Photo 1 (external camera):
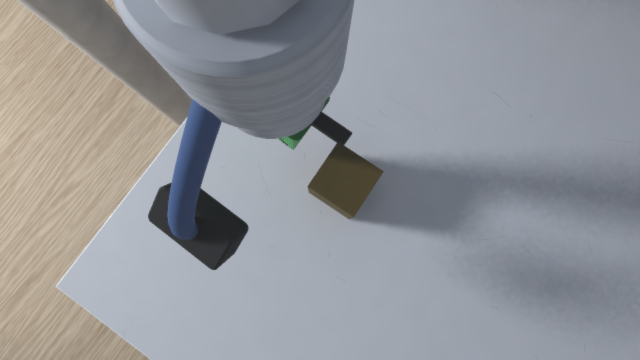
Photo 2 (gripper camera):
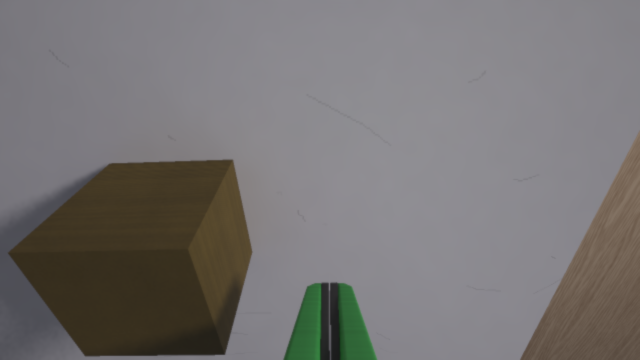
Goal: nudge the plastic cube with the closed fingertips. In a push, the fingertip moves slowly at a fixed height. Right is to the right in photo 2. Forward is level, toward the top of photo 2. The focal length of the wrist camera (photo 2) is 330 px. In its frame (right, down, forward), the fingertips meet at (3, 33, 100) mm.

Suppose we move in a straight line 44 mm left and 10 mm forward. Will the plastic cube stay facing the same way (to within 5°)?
No.

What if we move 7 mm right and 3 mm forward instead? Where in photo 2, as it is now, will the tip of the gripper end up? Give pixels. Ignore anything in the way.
(353, 283)

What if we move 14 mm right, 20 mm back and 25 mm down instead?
(362, 273)

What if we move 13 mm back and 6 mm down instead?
(328, 301)

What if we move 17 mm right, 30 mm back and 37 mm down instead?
(365, 268)
